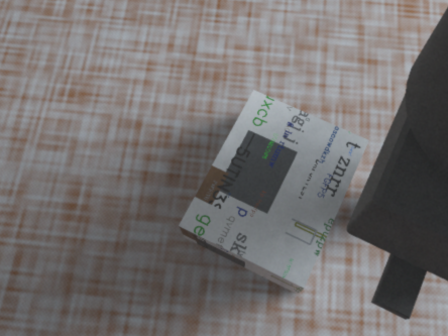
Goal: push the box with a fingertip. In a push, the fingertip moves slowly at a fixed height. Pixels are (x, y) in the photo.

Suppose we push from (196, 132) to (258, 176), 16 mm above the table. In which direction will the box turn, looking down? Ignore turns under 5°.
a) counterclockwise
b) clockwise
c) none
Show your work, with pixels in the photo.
In the photo, it goes mostly right.
The center of mass is at (275, 189).
The push's line passes through the center of mass.
Pushing right, through the center of mass, slides it with almost no turn.
Answer: c
